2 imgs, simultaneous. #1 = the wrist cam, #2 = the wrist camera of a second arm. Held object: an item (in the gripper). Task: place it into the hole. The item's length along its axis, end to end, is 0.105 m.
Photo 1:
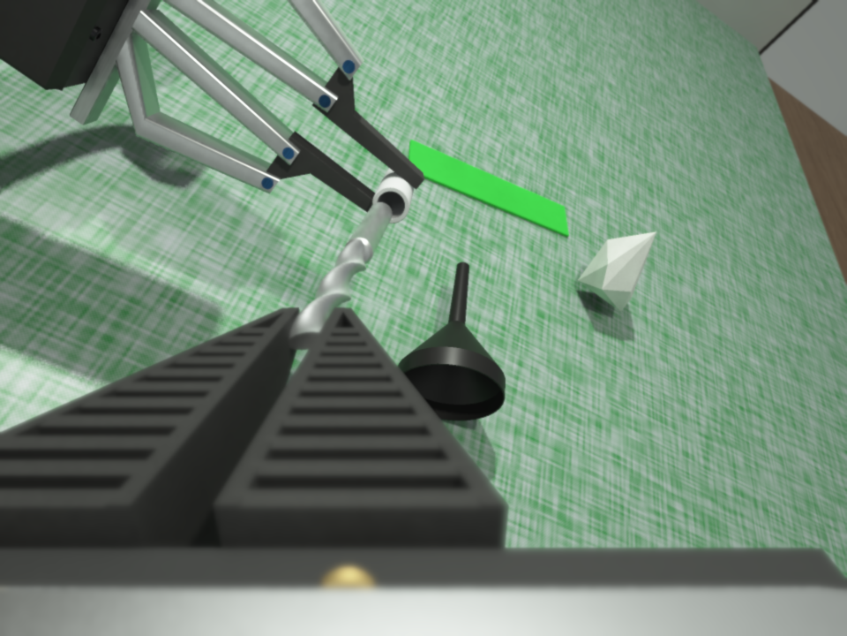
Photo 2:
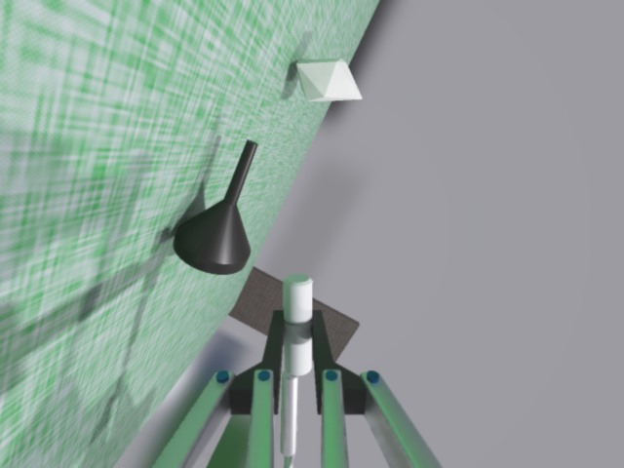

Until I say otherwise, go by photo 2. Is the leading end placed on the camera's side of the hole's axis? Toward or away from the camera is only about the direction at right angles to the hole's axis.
Yes

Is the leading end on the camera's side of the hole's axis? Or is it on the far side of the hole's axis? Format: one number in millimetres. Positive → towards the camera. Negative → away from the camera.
1.1

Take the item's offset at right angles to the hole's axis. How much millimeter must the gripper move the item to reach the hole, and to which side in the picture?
4.0 mm to the right

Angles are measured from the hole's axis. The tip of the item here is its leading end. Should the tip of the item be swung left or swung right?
It should be swung left.

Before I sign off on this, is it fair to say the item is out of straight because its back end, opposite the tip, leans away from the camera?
No

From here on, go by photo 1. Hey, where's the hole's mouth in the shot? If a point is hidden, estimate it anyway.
(390, 205)

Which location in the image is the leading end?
(381, 213)

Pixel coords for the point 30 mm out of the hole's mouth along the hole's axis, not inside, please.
(382, 227)

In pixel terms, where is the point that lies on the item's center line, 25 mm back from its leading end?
(370, 231)

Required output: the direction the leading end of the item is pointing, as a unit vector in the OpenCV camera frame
[0.08, -0.42, 0.90]

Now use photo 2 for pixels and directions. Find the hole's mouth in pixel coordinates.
(297, 366)

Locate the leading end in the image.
(290, 373)

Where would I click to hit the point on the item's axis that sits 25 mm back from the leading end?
(289, 415)

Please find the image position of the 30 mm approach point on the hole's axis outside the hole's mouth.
(297, 415)

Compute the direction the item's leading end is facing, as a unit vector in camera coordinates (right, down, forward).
[0.03, -0.99, -0.16]

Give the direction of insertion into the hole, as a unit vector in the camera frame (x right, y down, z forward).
[0.00, -0.98, -0.20]

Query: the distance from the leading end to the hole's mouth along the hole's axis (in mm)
2.7

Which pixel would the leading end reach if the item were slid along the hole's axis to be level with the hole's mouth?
(290, 368)

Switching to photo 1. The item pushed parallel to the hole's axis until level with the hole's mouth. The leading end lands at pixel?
(381, 211)

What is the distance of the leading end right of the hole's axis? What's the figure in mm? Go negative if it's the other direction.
-3.4

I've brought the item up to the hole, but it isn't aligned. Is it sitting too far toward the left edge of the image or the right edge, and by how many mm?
The left edge, 3.4 mm
